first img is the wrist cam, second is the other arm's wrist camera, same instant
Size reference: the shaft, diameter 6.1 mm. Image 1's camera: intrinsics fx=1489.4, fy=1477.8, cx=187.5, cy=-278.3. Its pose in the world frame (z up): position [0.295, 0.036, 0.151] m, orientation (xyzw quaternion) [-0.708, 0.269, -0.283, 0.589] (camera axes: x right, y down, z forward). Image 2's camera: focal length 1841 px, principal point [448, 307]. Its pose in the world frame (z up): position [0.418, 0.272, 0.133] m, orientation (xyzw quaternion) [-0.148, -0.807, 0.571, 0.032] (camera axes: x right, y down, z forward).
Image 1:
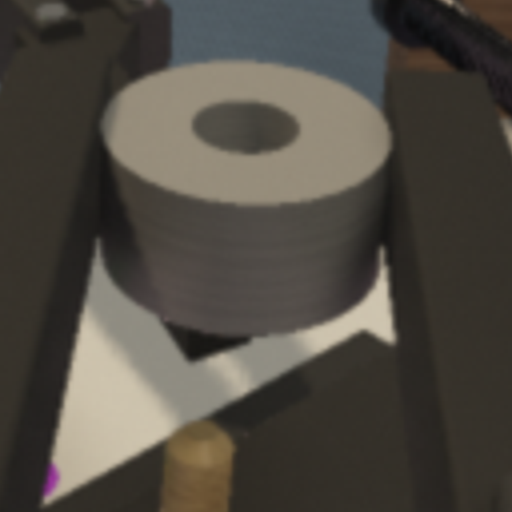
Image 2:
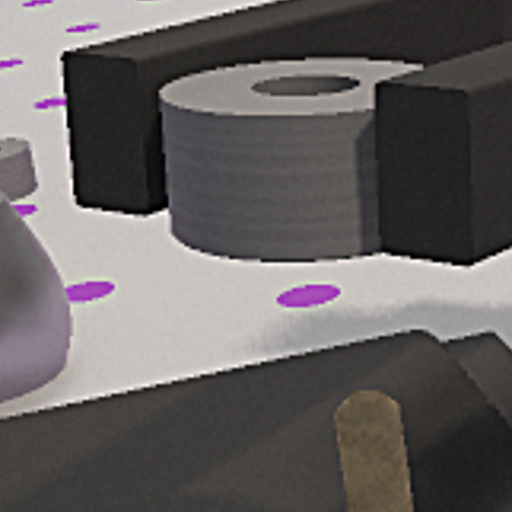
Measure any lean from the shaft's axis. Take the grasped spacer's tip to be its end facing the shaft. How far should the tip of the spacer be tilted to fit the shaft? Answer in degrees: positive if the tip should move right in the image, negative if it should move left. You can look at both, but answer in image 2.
+5.3°
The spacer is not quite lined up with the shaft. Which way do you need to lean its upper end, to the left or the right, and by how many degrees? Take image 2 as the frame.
To the left, 5.3°
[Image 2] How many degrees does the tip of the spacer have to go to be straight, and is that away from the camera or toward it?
2.1°, away from the camera
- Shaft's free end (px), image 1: [201, 430]
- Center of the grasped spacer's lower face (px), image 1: [240, 250]
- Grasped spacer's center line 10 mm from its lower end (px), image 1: [244, 150]
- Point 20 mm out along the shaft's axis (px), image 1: [221, 226]
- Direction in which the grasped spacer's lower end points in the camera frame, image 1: [-0.03, 0.97, 0.23]
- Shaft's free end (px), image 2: [364, 396]
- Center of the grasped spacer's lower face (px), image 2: [313, 223]
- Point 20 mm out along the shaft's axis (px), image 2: [334, 189]
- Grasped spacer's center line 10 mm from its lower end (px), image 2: [307, 112]
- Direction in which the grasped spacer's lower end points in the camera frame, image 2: [0.03, 0.95, 0.30]
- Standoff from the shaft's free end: 17 mm
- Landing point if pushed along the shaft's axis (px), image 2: [339, 399]
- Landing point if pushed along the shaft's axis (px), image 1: [223, 424]
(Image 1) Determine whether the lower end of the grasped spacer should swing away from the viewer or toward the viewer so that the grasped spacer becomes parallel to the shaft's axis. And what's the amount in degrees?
5.0° toward
